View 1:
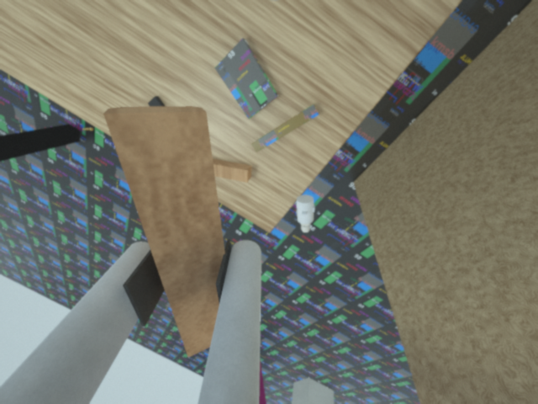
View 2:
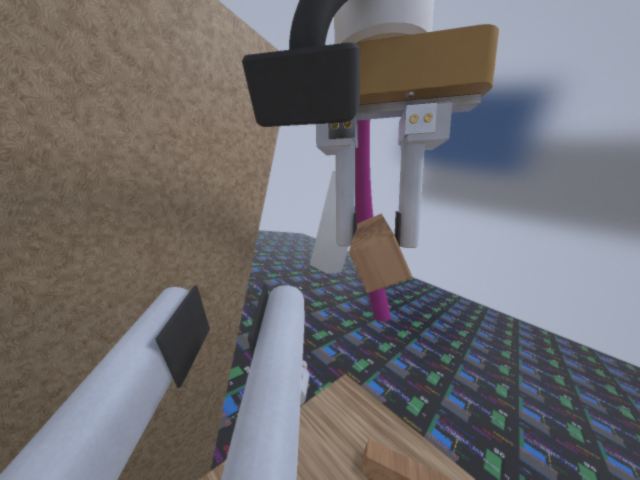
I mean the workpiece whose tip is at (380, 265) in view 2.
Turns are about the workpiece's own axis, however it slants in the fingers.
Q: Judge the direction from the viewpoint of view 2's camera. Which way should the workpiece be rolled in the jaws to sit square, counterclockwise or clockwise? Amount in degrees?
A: 24 deg clockwise

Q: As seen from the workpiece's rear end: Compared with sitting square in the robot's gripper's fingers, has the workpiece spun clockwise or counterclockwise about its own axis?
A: clockwise

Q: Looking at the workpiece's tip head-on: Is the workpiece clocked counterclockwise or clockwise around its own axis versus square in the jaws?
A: counterclockwise

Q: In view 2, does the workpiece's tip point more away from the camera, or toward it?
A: toward

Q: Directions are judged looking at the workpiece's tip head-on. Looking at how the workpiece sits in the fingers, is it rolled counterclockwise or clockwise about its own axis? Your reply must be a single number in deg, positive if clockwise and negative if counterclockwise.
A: -24
